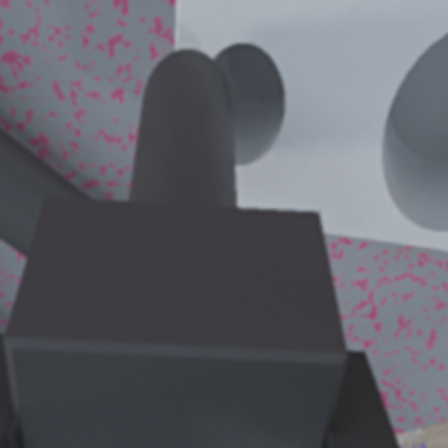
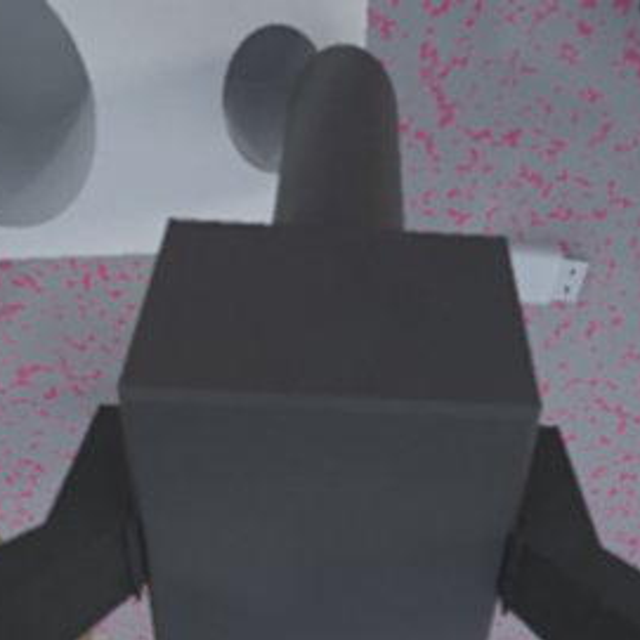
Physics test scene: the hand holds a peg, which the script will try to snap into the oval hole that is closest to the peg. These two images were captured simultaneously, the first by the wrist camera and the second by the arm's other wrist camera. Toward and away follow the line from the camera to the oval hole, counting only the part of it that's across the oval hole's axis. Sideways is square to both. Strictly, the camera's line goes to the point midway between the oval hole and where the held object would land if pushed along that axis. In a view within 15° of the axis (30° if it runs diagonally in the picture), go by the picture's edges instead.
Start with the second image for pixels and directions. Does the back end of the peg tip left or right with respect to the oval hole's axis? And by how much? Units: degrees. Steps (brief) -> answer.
Tip at (342, 123)
50 mm back along its center line: (338, 235)
If it were straight, that would be at (388, 243)
The difference has a component of 44.9 px left
At about 5.6 px/mm, that's 44.9 / 5.6 = 8.0 mm
Its back end leans asin(8.0 / 50) = 9° that way, so its tip points right
So: left, 9 degrees
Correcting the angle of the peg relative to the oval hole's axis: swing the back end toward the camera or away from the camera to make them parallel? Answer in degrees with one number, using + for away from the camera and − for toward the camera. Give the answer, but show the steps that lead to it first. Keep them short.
Tip at (342, 123)
50 mm back along its center line: (338, 235)
If it were straight, that would be at (388, 243)
The difference has a component of 22.5 px toward the camera
At about 4.98 px/mm, that's 22.5 / 4.98 = 4.5 mm
Its back end leans asin(4.5 / 50) = 5° that way, so its tip points away from the camera
So: 5
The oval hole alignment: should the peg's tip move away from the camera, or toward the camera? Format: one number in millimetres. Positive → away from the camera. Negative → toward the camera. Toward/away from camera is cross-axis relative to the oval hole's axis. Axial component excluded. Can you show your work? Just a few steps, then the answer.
The second image: tip at (342, 123), oval hole at (277, 102)
The first image: tip at (186, 113), oval hole at (240, 107)
Let g be the gap along the axis, d the offset away from the second image's camera, and s the offset to the right in the second image
s ≈ 12.0 mm
In the second image it looks 7.6 mm out along the axis: 0.4 g + 0.92 d - 0.06 s = 7.6
In the first image it looks 7.0 mm out along the axis: 0.35 g - 0.74 d + 0.57 s = 7.0
Solving: g = 10.2 mm, d = 4.6 mm
So: -4.6
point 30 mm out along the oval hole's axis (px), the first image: (222, 150)
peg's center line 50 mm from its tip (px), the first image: (183, 206)
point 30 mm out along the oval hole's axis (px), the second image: (295, 166)
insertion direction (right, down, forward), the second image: [-0.17, -0.73, 0.66]
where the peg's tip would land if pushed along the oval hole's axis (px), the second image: (335, 103)
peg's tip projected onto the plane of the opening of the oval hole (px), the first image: (194, 99)
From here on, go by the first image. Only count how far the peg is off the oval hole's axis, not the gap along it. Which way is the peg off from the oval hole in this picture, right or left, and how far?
Left, 12.1 mm
